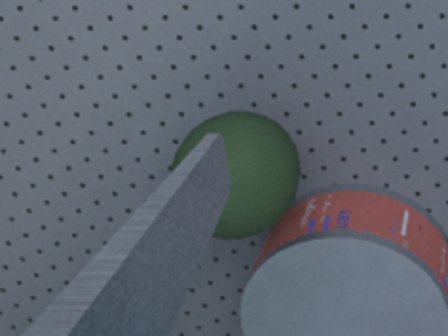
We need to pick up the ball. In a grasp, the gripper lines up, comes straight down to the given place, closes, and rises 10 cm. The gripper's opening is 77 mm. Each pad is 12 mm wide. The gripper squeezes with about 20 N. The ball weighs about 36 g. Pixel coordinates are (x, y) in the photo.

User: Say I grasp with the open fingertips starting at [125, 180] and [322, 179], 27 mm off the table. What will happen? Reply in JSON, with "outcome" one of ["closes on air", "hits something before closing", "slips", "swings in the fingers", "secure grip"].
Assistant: {"outcome": "secure grip"}
